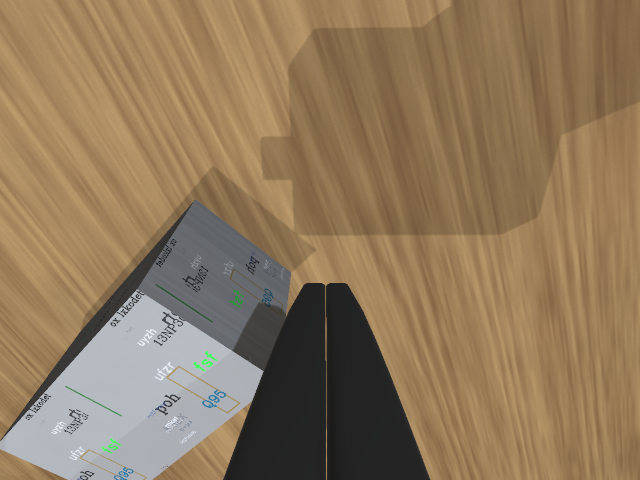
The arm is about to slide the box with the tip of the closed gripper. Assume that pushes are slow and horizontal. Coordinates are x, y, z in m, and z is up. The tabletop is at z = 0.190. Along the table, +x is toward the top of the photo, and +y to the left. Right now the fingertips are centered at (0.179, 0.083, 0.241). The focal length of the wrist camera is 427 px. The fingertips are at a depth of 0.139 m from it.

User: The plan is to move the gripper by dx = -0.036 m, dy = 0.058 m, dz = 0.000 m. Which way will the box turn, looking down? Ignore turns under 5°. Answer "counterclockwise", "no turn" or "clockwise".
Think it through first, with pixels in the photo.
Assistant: The push goes from (325, 296) to (167, 374).
In the photo, it goes mostly left.
The center of mass is at (158, 350). Projected to the push's height, it's at (141, 386).
The push's line passes through the center of mass.
Pushing left, through the center of mass, slides it with almost no turn.
Answer: no turn
